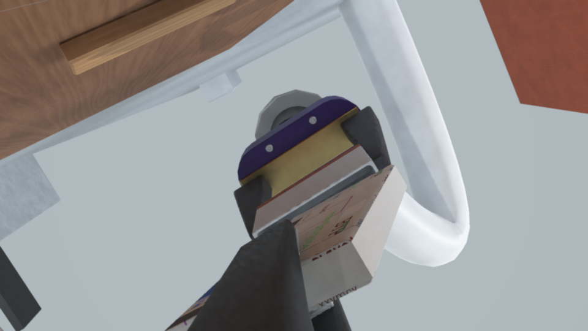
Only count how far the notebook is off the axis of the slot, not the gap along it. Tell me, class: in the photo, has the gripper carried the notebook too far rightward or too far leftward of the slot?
It has carried it too far rightward.
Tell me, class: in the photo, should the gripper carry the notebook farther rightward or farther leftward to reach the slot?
It should carry it farther leftward.
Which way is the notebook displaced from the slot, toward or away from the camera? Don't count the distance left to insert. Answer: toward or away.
toward
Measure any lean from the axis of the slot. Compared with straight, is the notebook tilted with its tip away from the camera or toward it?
It's tilted with its tip away from the camera.
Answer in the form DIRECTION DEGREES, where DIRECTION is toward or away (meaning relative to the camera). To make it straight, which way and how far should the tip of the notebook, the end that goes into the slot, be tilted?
toward 6.0
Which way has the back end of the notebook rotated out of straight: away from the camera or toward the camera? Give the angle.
Toward the camera, 6.0°
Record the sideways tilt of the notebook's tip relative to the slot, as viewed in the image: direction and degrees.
Right, 16.6°
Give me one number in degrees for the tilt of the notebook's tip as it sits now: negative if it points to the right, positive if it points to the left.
-16.6°
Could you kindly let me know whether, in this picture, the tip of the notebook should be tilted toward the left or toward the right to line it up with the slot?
The tip should be tilted toward the left.
